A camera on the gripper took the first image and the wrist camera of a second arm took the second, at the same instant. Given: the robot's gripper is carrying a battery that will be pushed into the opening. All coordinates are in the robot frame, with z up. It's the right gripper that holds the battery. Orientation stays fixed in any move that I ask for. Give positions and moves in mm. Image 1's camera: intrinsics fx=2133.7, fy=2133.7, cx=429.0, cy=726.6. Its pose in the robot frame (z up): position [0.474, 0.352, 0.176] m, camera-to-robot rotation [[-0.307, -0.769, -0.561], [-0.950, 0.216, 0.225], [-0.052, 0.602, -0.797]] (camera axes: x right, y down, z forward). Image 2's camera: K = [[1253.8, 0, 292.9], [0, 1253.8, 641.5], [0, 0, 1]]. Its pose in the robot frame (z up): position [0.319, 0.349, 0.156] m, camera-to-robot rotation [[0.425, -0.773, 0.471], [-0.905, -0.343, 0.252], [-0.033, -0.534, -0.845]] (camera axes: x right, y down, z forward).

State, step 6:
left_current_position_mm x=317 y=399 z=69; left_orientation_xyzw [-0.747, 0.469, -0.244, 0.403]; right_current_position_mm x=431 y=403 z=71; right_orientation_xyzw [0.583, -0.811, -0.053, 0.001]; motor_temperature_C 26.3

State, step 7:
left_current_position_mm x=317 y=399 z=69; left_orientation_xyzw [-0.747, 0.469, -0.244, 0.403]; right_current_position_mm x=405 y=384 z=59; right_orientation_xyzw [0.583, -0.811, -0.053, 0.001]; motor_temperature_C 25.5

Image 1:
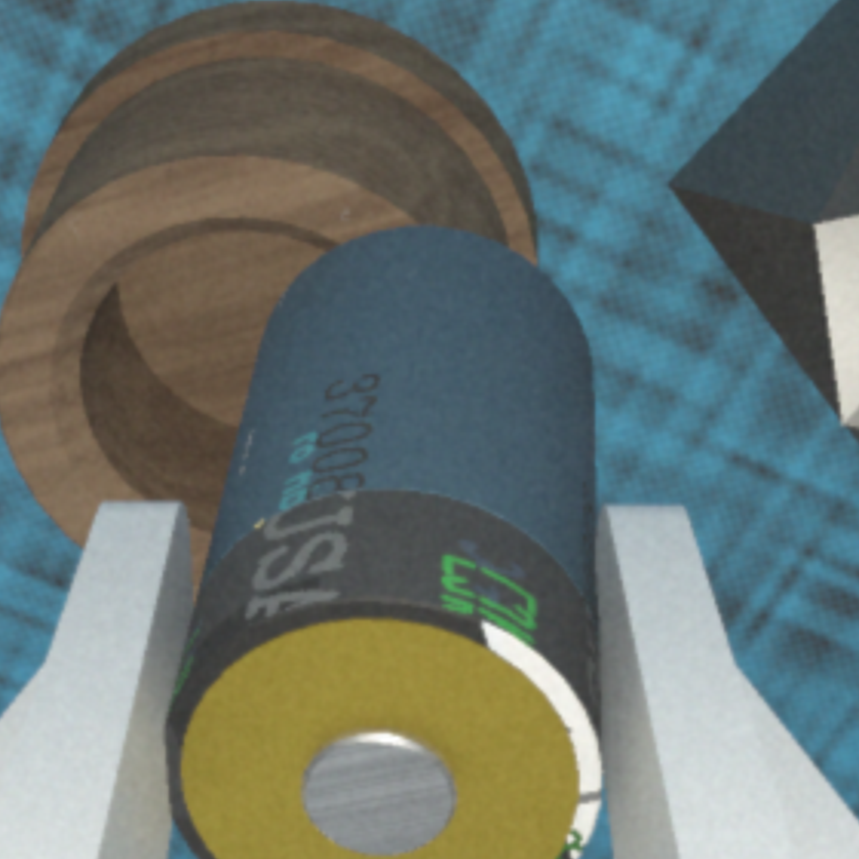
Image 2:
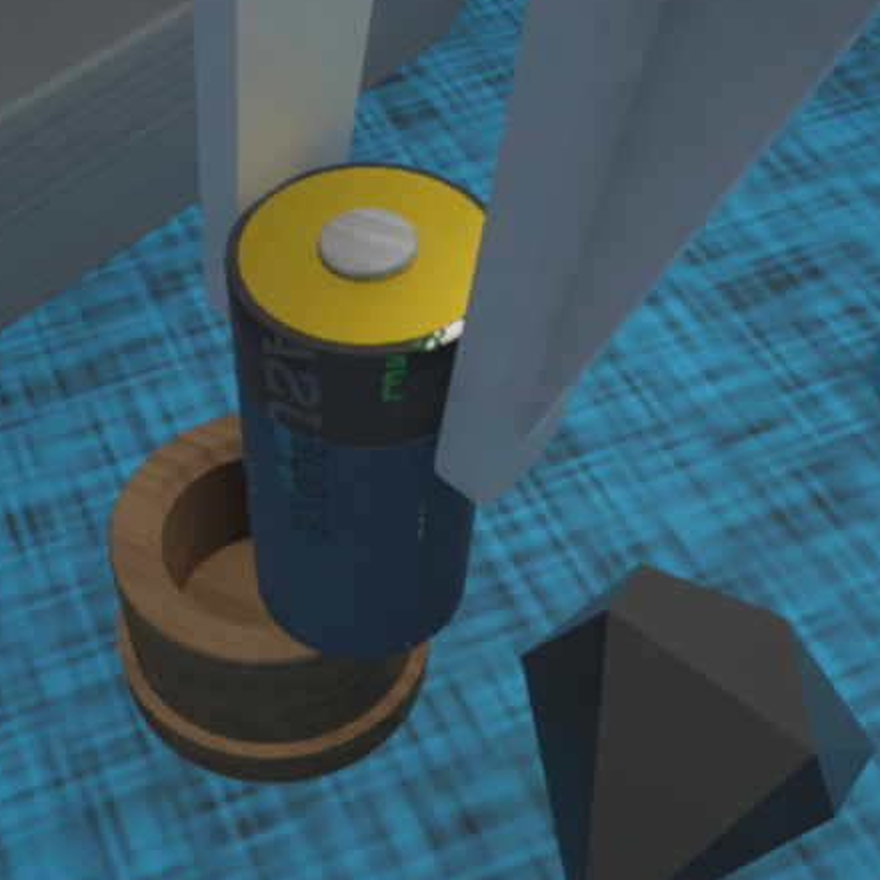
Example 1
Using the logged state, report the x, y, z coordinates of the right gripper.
x=405 y=384 z=59
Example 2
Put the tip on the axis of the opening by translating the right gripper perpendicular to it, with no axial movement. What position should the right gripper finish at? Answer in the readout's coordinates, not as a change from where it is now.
x=407 y=398 z=59
